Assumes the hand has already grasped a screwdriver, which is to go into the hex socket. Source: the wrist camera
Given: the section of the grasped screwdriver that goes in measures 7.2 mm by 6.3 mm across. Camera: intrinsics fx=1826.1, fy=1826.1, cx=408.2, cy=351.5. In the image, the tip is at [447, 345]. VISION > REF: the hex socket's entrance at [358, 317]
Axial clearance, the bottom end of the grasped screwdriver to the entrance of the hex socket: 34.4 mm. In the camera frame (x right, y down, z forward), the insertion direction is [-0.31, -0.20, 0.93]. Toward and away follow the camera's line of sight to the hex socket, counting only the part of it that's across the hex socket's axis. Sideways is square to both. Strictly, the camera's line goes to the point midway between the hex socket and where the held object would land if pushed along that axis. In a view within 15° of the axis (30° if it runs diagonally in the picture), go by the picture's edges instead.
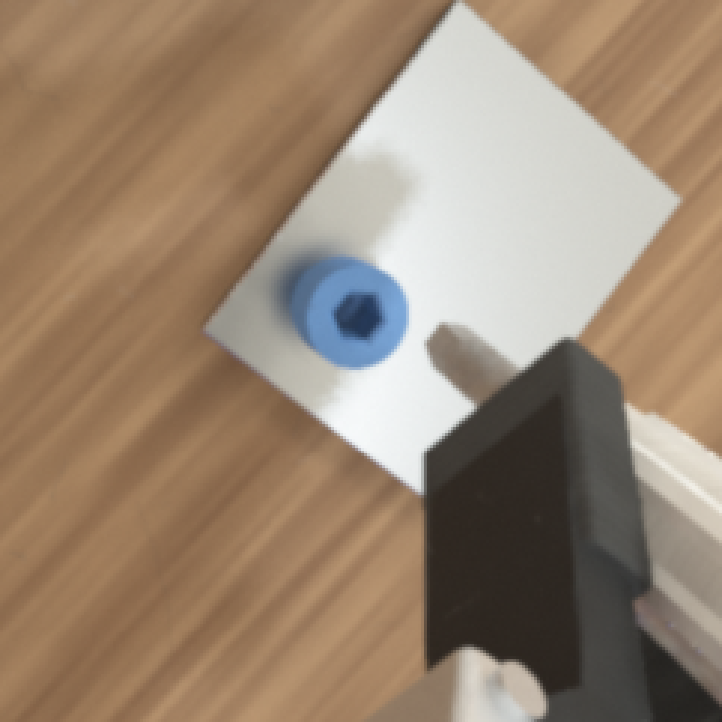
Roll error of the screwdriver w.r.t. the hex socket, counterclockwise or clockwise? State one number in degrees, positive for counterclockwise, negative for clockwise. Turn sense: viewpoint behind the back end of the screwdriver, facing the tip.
0
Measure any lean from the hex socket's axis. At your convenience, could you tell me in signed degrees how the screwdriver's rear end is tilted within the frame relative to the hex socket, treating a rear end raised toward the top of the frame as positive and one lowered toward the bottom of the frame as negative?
-4°
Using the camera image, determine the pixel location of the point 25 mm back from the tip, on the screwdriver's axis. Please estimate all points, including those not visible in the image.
[511, 398]
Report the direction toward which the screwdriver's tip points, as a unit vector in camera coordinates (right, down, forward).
[-0.29, -0.26, 0.92]
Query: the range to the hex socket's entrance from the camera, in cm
27.8 cm
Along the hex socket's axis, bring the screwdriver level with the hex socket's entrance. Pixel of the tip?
[372, 301]
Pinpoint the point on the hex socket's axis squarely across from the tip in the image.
[431, 364]
